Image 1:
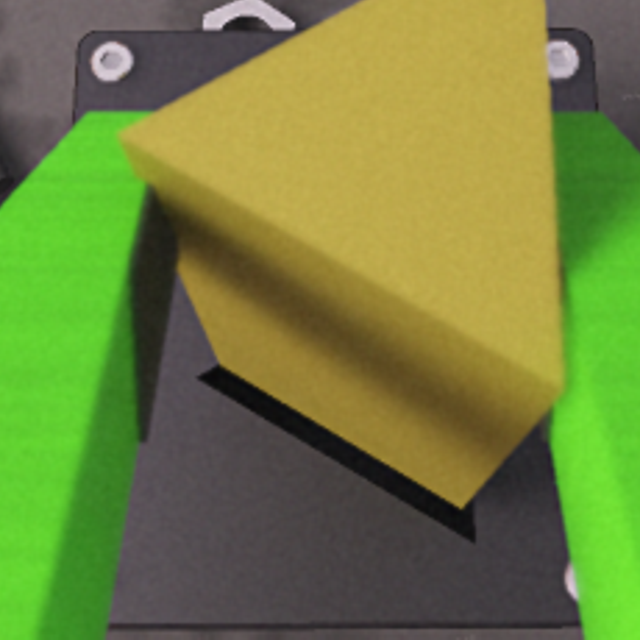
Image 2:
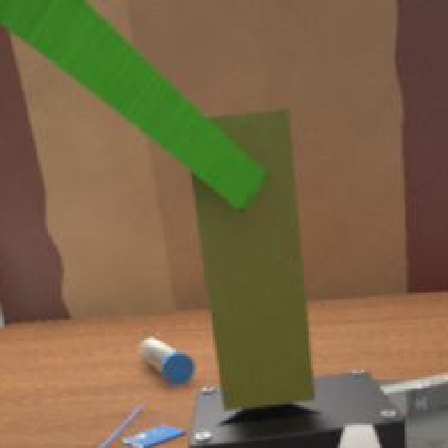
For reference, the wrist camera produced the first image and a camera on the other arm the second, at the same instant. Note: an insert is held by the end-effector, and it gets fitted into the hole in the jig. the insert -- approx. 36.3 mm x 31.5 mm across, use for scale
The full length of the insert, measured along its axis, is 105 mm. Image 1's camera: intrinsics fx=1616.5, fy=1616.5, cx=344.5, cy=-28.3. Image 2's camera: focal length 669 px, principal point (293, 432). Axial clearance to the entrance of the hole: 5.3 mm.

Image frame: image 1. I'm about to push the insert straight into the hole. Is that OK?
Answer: Yes. It's lined up and straight, so guide it straight in.
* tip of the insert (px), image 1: (378, 364)
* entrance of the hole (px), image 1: (378, 376)
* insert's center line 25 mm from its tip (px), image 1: (382, 331)
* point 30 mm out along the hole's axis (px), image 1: (383, 338)
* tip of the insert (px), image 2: (268, 398)
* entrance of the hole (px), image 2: (267, 410)
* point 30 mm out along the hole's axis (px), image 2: (259, 339)
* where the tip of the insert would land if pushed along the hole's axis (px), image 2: (269, 410)
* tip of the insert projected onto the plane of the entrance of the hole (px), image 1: (377, 370)
